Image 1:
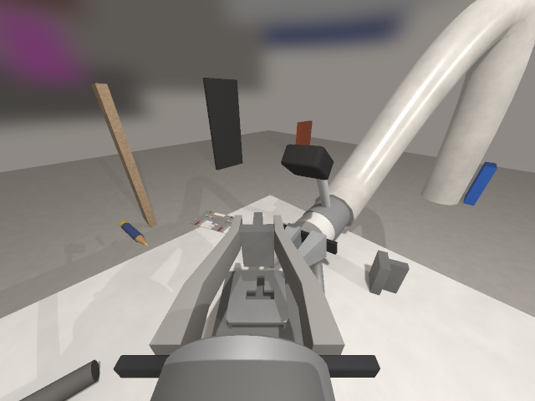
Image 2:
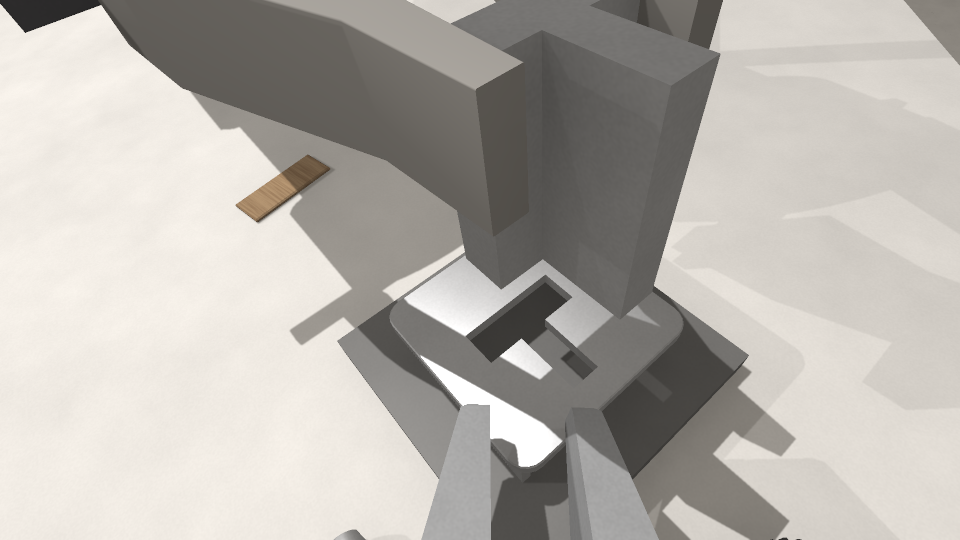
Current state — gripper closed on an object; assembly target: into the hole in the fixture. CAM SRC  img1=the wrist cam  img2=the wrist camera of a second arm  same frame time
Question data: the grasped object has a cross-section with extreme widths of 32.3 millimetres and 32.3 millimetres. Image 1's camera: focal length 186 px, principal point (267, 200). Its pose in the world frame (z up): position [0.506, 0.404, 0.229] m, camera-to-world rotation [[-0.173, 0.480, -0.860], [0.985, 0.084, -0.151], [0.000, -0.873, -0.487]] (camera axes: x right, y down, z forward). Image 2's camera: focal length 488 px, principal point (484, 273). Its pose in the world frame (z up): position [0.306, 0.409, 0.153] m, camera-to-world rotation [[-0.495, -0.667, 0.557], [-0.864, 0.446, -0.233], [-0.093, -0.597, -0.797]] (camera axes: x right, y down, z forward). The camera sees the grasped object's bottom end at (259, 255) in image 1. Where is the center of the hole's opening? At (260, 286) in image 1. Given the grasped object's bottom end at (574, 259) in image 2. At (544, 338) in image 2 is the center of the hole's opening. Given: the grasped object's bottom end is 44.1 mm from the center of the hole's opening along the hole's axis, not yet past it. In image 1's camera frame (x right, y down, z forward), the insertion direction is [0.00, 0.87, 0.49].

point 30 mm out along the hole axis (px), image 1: (259, 269)
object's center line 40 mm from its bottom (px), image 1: (257, 227)
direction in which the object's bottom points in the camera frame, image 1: [0.02, 0.86, 0.51]
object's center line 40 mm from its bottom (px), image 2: (587, 81)
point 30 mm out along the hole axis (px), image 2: (544, 277)
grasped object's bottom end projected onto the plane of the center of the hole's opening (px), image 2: (565, 356)
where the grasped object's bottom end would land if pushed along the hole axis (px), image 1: (260, 280)
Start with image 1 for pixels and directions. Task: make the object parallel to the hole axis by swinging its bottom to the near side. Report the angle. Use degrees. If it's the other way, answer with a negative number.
+1
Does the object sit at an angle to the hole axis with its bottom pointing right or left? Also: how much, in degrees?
right, 1°
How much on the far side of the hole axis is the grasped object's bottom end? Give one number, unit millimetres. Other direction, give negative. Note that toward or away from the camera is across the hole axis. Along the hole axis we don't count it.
+8.3
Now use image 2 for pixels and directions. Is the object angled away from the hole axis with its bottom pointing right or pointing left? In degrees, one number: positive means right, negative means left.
0
